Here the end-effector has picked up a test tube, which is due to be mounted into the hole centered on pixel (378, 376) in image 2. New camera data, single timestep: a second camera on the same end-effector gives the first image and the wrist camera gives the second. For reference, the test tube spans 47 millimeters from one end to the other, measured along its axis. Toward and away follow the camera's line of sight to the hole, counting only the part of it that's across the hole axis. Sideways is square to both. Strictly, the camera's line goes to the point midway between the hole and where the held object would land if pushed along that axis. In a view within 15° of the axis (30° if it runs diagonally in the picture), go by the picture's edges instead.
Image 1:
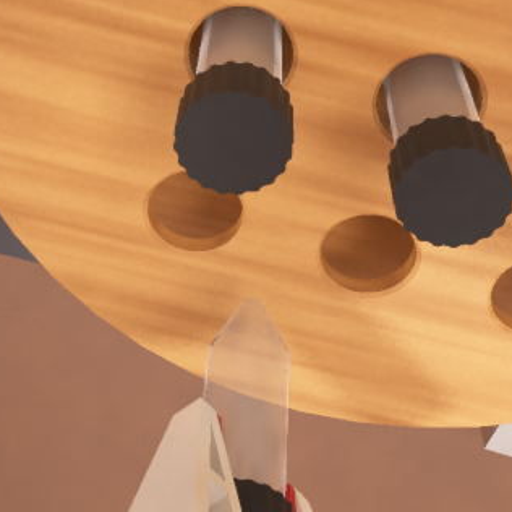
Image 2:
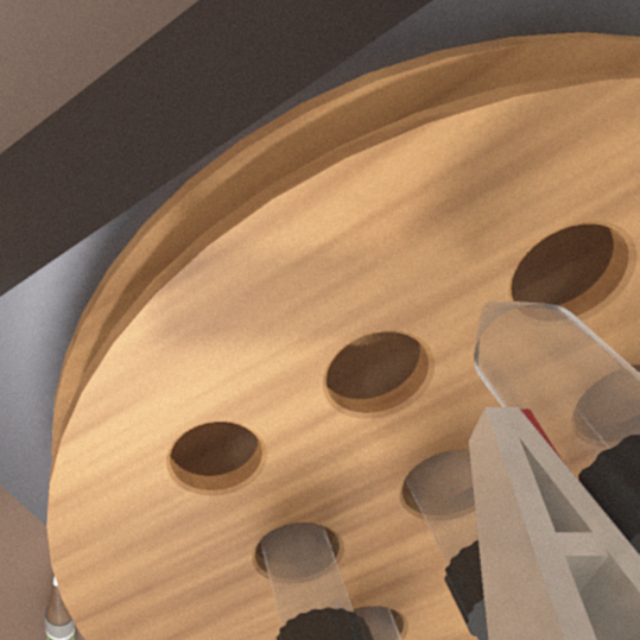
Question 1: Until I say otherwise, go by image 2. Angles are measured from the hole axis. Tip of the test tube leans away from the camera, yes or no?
Yes
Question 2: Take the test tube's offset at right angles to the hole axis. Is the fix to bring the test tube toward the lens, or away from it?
Away from the lens, 7.4 mm.
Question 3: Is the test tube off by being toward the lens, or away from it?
Toward the lens, 7.4 mm.
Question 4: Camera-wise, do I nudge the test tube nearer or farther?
farther
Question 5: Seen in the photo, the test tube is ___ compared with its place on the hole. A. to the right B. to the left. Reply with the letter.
A
